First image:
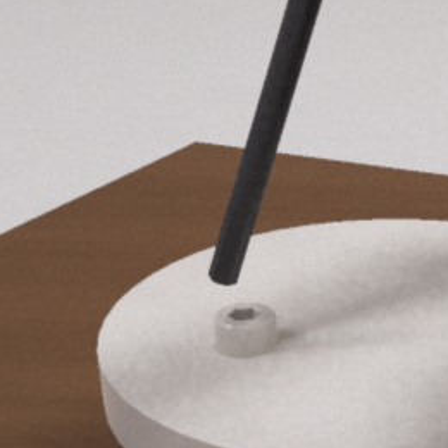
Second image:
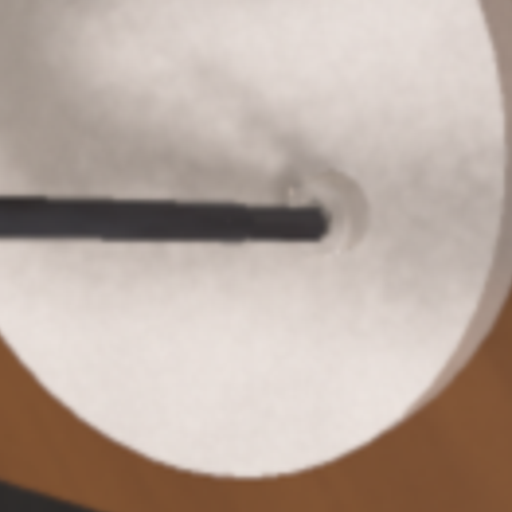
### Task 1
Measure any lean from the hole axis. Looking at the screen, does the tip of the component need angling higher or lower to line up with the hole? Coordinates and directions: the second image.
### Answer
Higher
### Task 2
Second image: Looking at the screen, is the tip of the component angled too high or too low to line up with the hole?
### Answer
Too low
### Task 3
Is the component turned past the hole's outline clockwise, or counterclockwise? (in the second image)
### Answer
clockwise
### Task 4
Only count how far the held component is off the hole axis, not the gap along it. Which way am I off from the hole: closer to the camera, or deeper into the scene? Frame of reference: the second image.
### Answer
Closer to the camera.
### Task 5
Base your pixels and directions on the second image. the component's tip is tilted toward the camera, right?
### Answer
yes
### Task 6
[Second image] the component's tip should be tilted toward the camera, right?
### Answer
no
